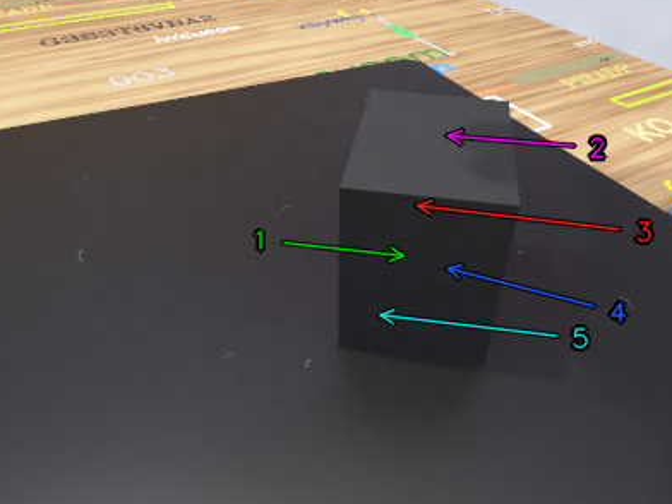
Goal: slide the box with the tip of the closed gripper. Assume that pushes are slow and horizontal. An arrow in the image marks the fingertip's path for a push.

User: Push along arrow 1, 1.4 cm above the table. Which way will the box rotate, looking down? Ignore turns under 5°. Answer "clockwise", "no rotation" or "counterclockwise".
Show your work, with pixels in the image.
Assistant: The push goes from (283, 242) to (403, 255).
In the image, it goes mostly right.
The center of mass is at (425, 221). Projected to the push's height, it's at (421, 257).
The push's line passes through the center of mass.
Pushing right, through the center of mass, slides it with almost no turn.
Answer: no rotation
